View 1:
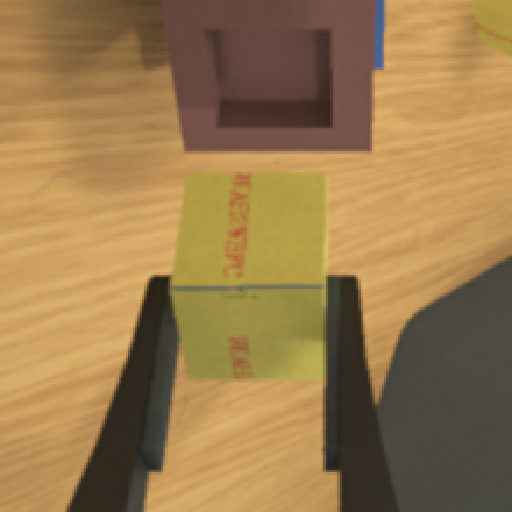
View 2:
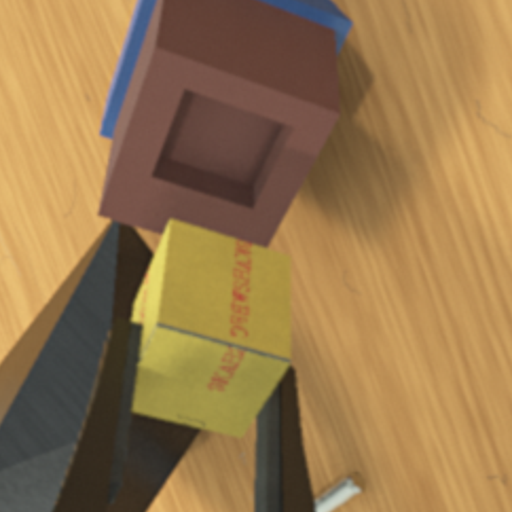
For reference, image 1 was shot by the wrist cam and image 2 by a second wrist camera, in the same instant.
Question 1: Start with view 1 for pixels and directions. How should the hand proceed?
It's lined up and straight, so slide it straight in.

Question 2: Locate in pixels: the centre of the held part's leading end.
(261, 220)

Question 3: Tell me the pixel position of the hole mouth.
(271, 81)

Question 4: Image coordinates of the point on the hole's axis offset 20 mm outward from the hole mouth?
(264, 169)

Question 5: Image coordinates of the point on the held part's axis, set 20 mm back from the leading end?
(252, 336)

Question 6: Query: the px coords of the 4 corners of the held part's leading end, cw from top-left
(186, 171), (326, 171), (328, 265), (201, 265)

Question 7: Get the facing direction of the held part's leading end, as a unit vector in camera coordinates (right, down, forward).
[0.00, -0.76, 0.65]

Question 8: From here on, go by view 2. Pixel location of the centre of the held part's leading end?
(210, 279)

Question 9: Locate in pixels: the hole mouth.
(220, 152)

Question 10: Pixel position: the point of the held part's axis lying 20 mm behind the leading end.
(202, 385)

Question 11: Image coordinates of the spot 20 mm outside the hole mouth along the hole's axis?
(214, 232)

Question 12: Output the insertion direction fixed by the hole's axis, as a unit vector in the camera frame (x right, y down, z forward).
[0.00, -0.76, 0.65]

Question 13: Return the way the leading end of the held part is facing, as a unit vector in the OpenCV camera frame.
[0.01, -0.76, 0.65]

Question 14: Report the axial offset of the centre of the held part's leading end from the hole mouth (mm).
30.2 mm

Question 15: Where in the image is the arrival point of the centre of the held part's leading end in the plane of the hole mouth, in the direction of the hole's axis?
(220, 152)

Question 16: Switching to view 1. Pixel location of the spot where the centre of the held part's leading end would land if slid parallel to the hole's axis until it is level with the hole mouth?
(271, 81)
